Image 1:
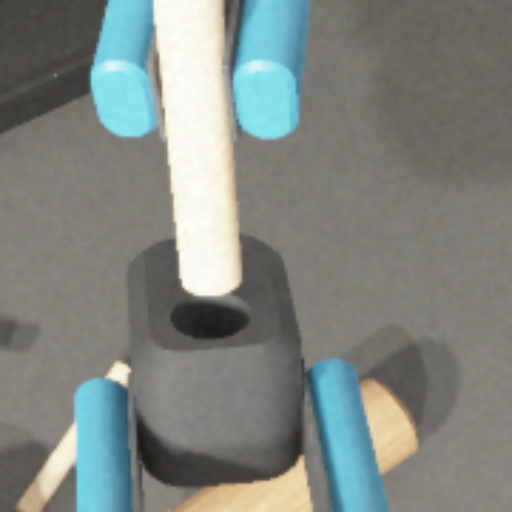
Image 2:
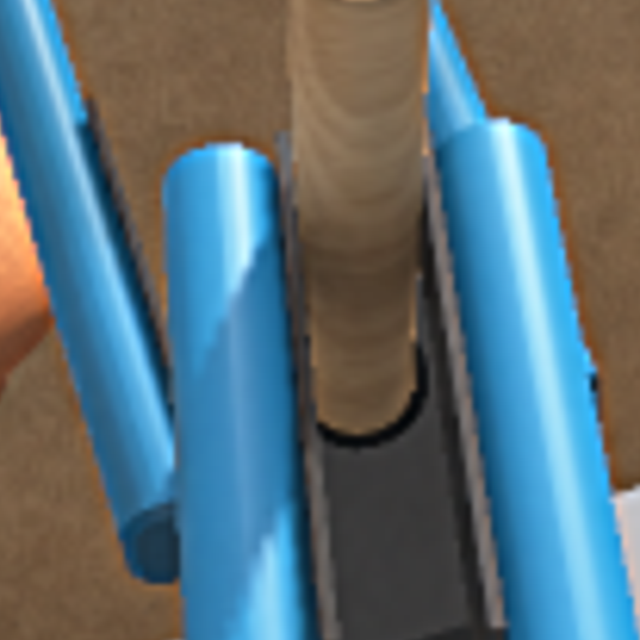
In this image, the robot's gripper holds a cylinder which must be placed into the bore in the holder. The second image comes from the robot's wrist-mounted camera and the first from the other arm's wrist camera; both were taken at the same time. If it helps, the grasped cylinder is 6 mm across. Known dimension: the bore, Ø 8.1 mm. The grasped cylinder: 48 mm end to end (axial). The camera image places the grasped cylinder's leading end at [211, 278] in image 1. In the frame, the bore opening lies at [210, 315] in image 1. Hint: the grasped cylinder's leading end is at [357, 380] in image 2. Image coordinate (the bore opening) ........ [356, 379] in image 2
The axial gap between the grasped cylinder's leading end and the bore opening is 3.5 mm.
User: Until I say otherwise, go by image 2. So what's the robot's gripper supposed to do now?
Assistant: Shift the cylinder 1 mm away from the viewer. Then slide it straight in.
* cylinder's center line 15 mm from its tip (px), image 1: [200, 146]
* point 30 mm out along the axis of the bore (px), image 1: [195, 38]
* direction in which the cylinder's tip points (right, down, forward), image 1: [0.09, 0.83, 0.55]
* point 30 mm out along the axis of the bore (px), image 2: [343, 144]
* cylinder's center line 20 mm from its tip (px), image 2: [358, 226]
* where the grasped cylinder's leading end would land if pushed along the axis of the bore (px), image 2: [358, 403]
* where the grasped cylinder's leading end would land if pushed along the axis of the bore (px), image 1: [213, 306]
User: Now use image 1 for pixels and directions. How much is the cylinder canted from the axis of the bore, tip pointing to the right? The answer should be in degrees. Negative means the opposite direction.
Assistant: +1
